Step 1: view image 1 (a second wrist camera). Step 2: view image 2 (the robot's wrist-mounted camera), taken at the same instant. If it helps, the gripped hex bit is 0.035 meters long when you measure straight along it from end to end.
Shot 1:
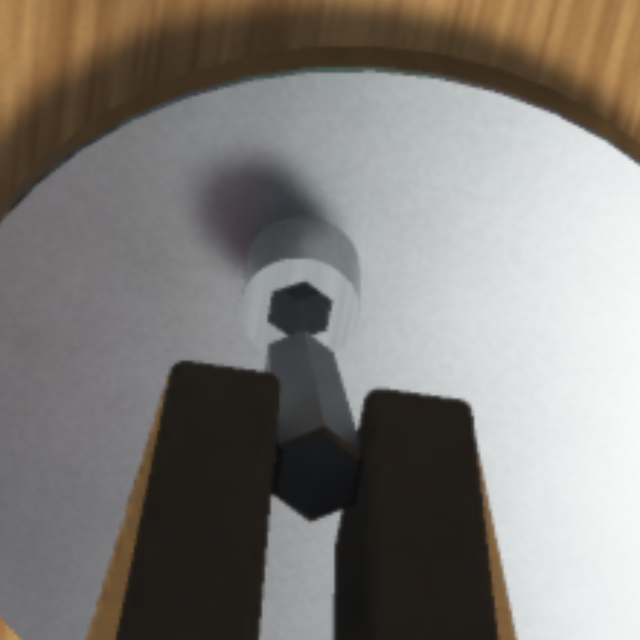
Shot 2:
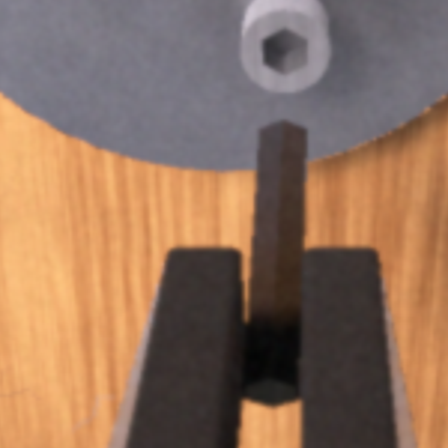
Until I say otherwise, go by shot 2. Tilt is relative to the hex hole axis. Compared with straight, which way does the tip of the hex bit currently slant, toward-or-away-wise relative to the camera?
Toward the camera
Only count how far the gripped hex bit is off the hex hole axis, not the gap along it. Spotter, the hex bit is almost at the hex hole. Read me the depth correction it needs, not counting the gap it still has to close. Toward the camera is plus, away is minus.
+4.1 mm
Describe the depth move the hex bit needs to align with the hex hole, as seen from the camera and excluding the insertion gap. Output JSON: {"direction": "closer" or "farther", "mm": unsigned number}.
{"direction": "closer", "mm": 4.1}
